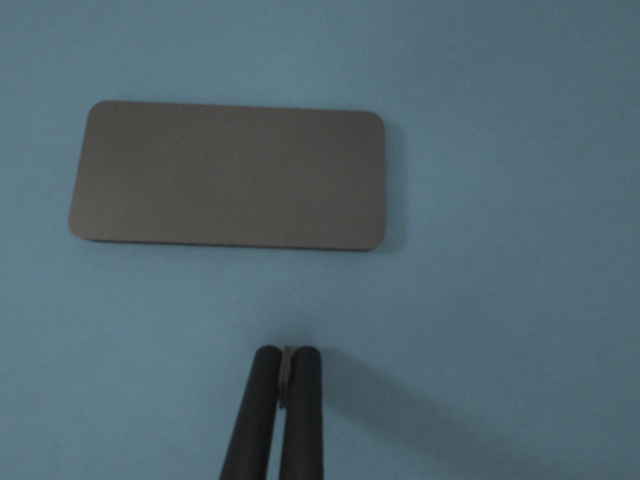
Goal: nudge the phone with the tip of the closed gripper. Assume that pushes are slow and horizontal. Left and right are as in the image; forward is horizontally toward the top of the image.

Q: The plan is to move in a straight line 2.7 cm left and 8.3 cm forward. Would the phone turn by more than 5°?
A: No.

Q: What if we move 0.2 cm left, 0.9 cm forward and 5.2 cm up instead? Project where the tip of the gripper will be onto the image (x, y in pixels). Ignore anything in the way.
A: [262, 362]

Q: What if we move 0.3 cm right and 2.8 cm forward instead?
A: [297, 289]
